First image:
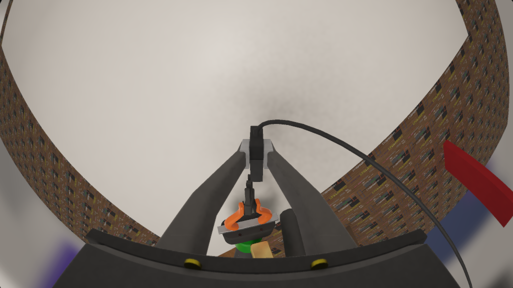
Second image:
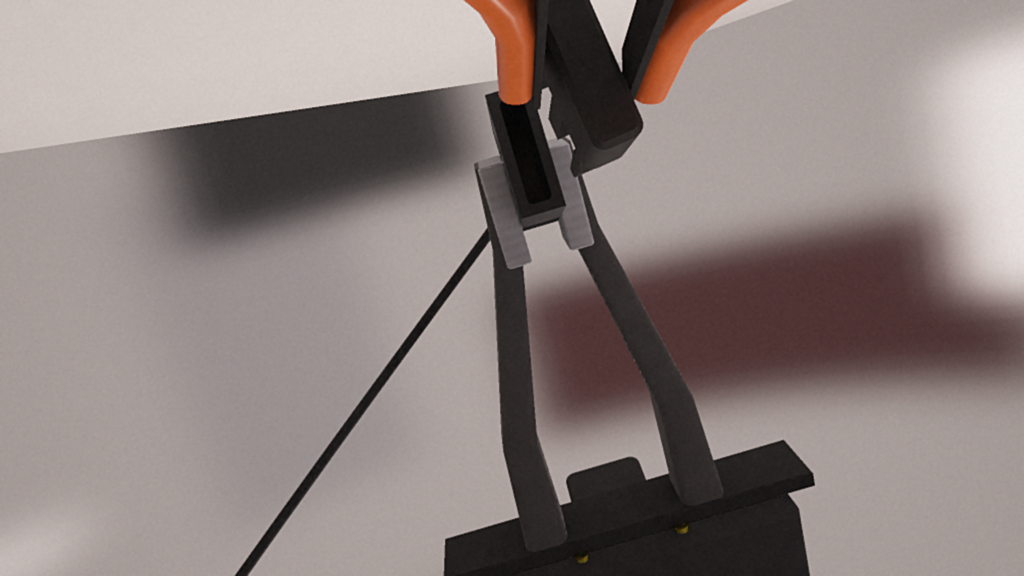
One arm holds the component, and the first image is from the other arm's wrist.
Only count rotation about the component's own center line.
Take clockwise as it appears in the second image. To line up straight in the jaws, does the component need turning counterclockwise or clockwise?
clockwise
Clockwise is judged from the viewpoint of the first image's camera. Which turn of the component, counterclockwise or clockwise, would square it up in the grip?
counterclockwise
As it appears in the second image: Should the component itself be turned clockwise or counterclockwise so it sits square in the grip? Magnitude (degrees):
clockwise, 24 degrees
